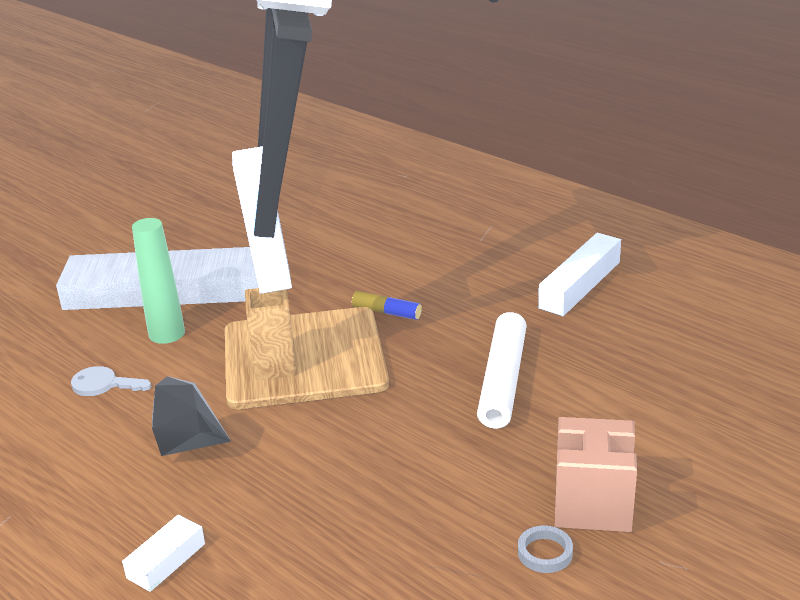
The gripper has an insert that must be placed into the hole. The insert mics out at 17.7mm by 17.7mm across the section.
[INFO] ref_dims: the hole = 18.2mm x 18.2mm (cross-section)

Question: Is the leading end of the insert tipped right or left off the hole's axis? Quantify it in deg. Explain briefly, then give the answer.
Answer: Leading end at [275, 283]
50 mm back along its center line: [259, 205]
If it were straight, that would be at [265, 203]
The difference has a component of 6.7 px left
At about 1.89 px/mm, that's 6.7 / 1.89 = 3.5 mm
Its top leans asin(3.5 / 50) = 4° that way, so its leading end points right
So: 4° right
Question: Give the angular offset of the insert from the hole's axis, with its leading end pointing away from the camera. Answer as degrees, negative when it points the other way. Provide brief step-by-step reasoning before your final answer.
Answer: If it were straight, the insert would be seen about 59° from end-on
It's seen about 57° from end-on
Its top leans 59 - 57 = 2° towards the camera, so its leading end points away from the camera
So: 2
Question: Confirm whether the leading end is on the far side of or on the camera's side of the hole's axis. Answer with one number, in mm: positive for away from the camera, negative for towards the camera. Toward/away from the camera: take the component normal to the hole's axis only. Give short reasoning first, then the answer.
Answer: Leading end at [275, 283], hole at [266, 298]
Gap along the axis ≈ 8.3 mm
Pushed straight in, it lands at [276, 296]
Its miss has a component of 0.5 px away from the camera
Scale that way ≈ 0.93 px/mm
Offset = 0.5 / 0.93 = 0.5 mm
So: 0.5
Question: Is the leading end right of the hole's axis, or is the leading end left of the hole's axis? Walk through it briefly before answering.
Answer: Leading end at [275, 283], hole at [266, 298]
Gap along the axis ≈ 8.3 mm
Pushed straight in, it lands at [276, 296]
Its miss has a component of 10.3 px right
Scale that way ≈ 1.8 px/mm
Offset = 10.3 / 1.8 = 5.7 mm
So: right
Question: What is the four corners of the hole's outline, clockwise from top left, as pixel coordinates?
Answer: [249, 291], [281, 287], [283, 304], [250, 308]
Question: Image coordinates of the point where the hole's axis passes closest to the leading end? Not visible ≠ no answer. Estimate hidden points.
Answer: [265, 285]
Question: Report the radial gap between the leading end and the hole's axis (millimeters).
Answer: 5.8
